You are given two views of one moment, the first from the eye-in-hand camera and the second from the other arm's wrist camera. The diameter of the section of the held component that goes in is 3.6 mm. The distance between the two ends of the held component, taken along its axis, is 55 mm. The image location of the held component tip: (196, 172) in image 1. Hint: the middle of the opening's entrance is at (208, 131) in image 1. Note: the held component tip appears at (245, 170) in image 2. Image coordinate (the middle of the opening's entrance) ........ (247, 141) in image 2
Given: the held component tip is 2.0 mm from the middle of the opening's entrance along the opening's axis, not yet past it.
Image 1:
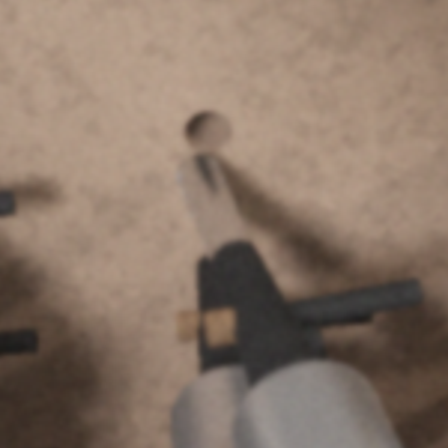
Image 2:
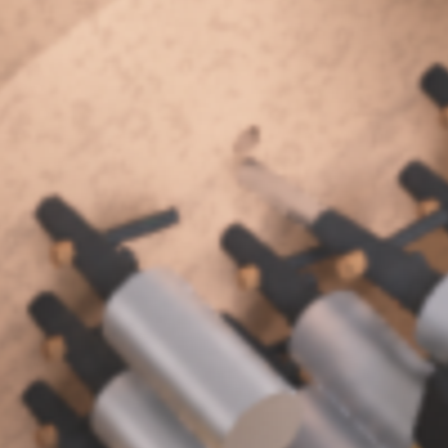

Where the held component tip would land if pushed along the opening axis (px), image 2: (236, 161)
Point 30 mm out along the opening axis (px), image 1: (236, 370)
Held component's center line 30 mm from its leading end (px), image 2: (433, 298)
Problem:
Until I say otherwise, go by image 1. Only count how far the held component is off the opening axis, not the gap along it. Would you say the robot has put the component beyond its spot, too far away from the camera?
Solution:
Yes
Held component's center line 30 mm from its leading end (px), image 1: (296, 402)
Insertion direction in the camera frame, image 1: [-0.12, -0.70, 0.71]
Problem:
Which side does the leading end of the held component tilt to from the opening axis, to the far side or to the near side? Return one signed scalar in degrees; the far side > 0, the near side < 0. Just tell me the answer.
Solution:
0
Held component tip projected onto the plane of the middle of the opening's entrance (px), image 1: (195, 157)
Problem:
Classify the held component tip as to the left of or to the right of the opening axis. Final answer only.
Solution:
Left
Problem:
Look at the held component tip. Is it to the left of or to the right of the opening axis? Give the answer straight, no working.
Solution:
Left
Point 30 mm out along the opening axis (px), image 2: (401, 285)
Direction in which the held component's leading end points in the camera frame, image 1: [-0.29, -0.66, 0.69]
